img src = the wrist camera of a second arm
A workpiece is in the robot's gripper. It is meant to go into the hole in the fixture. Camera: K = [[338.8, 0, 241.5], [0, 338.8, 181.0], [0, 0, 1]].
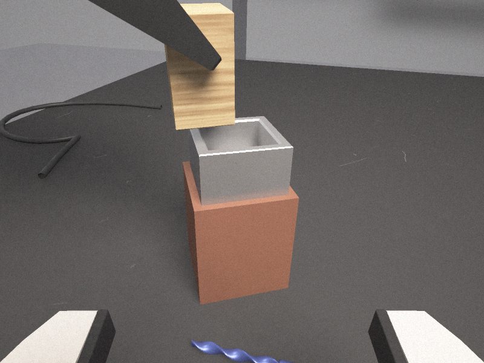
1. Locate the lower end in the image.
(201, 116)
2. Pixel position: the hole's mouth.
(236, 132)
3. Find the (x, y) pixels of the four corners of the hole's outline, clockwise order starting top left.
(197, 123), (258, 119), (279, 143), (208, 149)
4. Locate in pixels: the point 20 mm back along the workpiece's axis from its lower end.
(198, 64)
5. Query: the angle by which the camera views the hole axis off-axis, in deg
68.2
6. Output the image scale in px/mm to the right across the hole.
2.4
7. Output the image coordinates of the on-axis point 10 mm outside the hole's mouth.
(236, 109)
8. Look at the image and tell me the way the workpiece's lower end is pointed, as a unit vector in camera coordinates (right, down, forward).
[0.00, 0.83, 0.56]
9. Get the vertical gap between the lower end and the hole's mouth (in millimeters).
8.1
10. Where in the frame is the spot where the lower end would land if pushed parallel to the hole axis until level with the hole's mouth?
(202, 136)
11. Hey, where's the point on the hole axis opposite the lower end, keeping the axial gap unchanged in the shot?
(236, 113)
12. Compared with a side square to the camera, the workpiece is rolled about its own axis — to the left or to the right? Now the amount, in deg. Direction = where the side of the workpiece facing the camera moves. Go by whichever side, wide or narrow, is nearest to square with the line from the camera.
6.5° right
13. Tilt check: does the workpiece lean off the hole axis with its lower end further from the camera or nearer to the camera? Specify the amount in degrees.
4.1° further
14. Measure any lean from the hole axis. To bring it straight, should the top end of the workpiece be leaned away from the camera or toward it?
Lean it 4.1 degrees away from the camera.
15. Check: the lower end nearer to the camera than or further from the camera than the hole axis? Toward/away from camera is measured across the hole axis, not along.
Nearer
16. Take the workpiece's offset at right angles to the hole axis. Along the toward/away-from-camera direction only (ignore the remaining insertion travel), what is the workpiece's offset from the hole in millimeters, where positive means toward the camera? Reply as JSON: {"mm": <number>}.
{"mm": 3.6}
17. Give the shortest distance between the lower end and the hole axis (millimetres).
14.0
